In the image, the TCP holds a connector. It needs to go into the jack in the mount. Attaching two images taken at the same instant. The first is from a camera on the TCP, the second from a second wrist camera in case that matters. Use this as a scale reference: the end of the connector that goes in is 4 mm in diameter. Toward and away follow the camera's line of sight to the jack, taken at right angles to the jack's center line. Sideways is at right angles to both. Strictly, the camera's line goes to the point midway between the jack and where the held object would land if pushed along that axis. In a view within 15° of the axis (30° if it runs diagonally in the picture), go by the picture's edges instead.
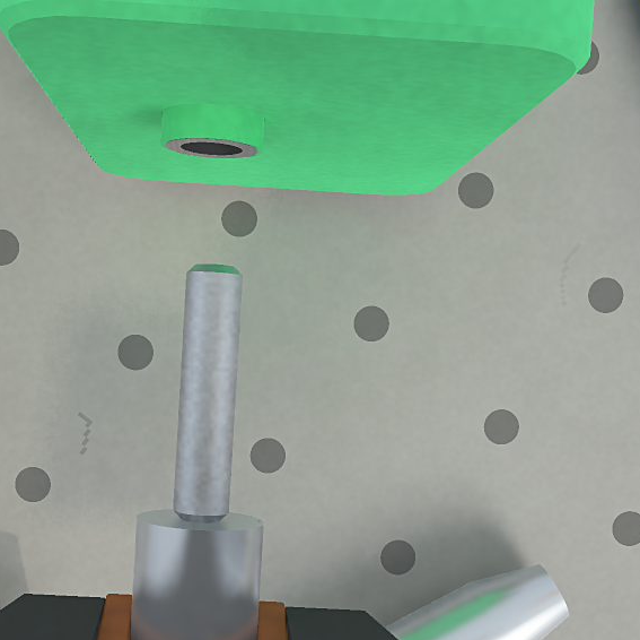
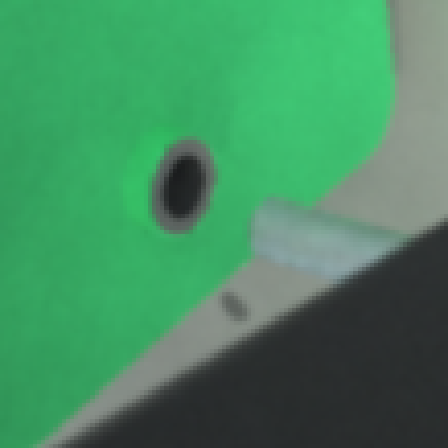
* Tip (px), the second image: (261, 225)
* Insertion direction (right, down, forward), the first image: [0.06, -1.00, -0.05]
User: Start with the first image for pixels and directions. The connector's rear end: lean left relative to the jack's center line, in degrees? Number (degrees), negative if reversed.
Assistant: 0
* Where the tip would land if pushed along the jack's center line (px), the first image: (222, 142)
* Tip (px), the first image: (215, 265)
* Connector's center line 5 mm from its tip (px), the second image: (326, 244)
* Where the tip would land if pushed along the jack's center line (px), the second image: (160, 192)
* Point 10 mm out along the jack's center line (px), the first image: (203, 287)
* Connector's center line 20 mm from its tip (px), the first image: (198, 547)
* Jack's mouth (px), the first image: (211, 148)
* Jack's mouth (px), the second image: (183, 186)
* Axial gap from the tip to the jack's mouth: 8.6 mm
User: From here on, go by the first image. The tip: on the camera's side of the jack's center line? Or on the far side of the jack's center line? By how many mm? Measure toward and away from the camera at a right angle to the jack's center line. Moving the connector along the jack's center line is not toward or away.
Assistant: Camera's side, 2.3 mm
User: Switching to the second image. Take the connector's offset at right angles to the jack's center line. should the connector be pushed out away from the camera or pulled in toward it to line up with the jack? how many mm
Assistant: pushed out away from the camera, 2.2 mm
